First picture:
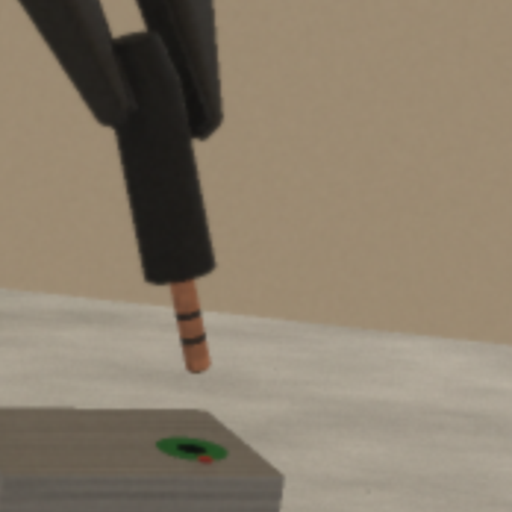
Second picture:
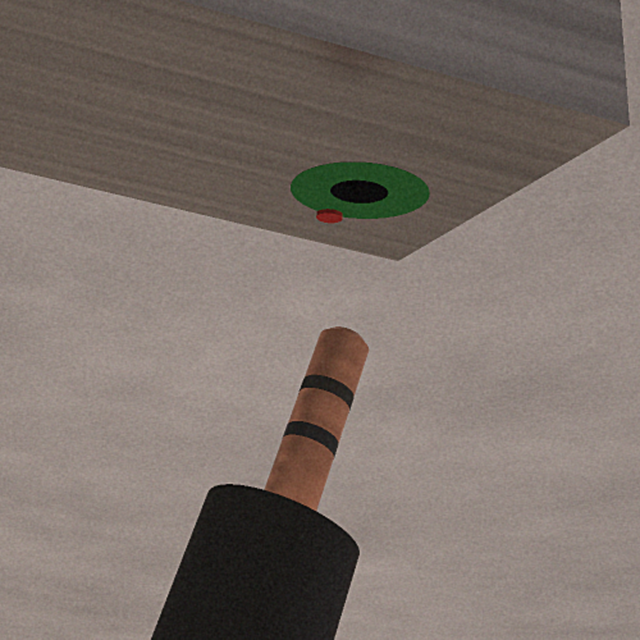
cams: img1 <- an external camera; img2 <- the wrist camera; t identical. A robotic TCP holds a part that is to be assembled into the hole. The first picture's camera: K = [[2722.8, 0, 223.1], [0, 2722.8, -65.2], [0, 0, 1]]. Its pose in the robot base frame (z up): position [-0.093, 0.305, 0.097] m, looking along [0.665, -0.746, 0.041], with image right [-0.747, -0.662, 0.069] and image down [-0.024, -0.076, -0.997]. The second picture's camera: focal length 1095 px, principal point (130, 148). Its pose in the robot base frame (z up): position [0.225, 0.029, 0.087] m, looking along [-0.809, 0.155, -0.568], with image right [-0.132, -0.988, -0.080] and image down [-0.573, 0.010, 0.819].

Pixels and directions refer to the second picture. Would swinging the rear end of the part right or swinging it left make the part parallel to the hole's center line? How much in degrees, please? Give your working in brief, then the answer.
Tip at (346, 336)
10 mm back along its center line: (301, 466)
If it were straight, that would be at (339, 484)
The difference has a component of 38.3 px left
At about 15.69 px/mm, that's 38.3 / 15.69 = 2.4 mm
Its rear end leans asin(2.4 / 10) = 14° that way, so its tip points right
So: right, 14 deg

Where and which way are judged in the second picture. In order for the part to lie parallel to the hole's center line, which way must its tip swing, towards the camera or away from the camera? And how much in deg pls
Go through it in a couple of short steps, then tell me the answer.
If it were straight, the part would be seen about 73° from end-on
It's seen about 62° from end-on
Its rear end leans 73 - 62 = 11° towards the camera, so its tip points away from the camera
So: towards, 11 deg

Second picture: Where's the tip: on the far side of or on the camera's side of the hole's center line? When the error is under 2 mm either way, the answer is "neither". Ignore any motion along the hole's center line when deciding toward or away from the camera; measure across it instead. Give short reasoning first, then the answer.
The second picture: tip at (346, 336), hole at (359, 191)
The first picture: tip at (199, 370), hole at (191, 449)
Let g be the gap along the axis, d the offset away from the second picture's camera, and s the offset to the right in the second picture
s ≈ -0.4 mm
In the second picture it looks 10.1 mm out along the axis: 0.91 g + 0.41 d = 10.1
In the first picture it looks -0.5 mm across the axis (right is positive): 0.77 d + 0.64 s = -0.5
Solving: g = 11.2 mm, d = -0.3 mm
So: neither
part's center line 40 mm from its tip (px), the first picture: (143, 87)
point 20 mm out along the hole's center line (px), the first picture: (211, 307)
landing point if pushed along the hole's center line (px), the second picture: (353, 190)
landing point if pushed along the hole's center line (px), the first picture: (188, 449)
